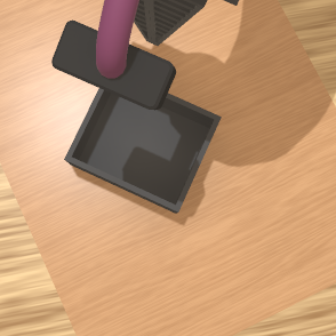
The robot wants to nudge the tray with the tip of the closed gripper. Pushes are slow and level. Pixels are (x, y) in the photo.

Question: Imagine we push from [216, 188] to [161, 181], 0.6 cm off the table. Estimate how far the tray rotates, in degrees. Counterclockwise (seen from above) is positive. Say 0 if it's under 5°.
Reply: -13
